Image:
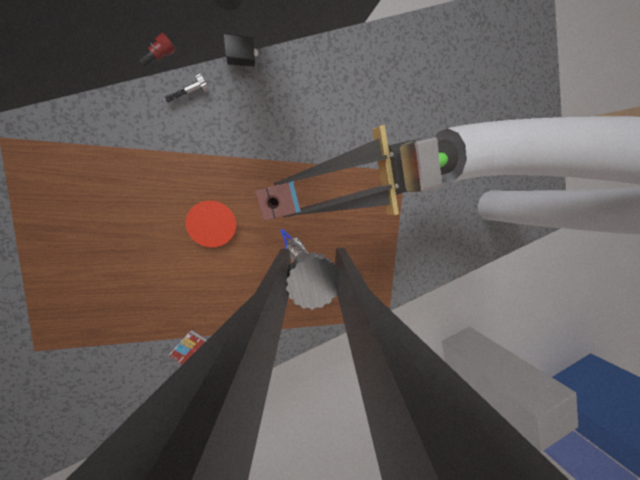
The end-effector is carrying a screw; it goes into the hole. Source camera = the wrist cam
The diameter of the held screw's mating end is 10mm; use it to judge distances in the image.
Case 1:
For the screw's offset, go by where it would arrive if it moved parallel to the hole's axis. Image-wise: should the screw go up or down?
Up
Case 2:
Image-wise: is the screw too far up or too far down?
Too far down
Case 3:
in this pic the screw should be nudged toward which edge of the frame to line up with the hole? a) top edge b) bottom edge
a
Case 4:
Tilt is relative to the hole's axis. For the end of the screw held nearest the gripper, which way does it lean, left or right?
right
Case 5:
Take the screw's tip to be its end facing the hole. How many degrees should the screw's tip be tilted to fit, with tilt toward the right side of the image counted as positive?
6°
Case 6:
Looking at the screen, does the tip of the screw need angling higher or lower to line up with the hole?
Lower
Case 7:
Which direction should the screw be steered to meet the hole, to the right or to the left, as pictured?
It should be steered to the left.
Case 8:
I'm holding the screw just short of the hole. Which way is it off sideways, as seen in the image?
Right.
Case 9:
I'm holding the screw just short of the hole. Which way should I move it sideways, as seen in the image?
Left.
